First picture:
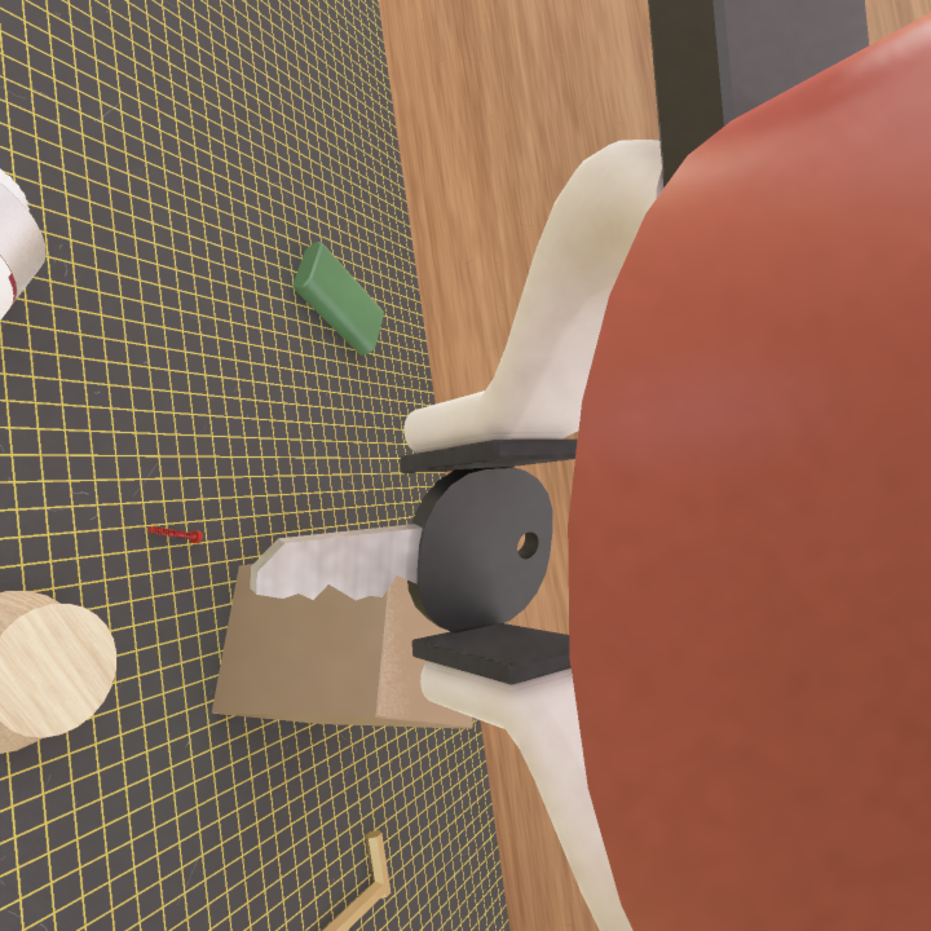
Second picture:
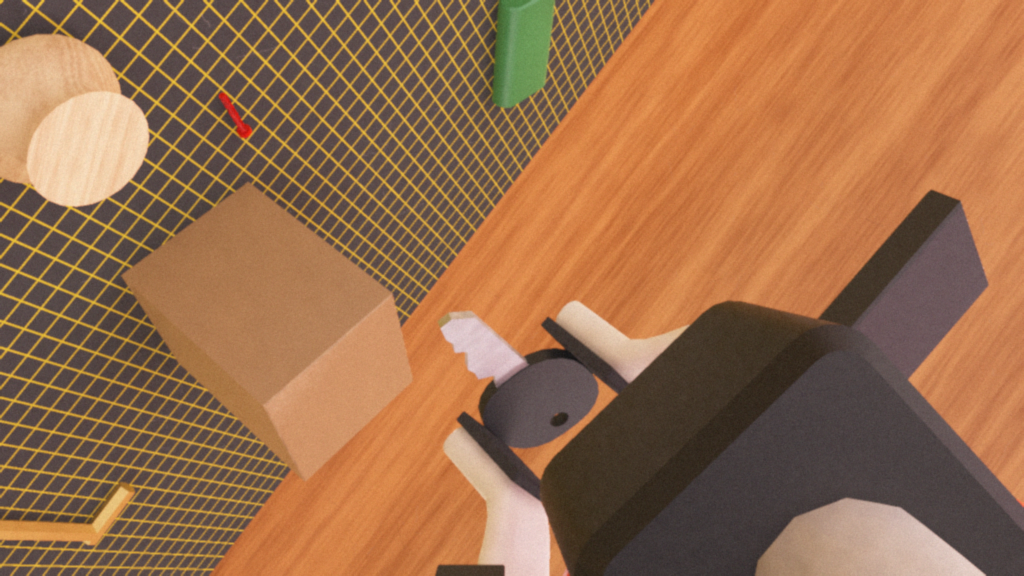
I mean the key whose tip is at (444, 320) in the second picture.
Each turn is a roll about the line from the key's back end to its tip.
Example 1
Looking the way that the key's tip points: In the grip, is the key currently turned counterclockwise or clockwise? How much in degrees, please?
Counterclockwise, 16°
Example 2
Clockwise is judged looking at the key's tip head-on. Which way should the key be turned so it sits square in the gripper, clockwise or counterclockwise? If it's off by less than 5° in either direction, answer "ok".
Counterclockwise
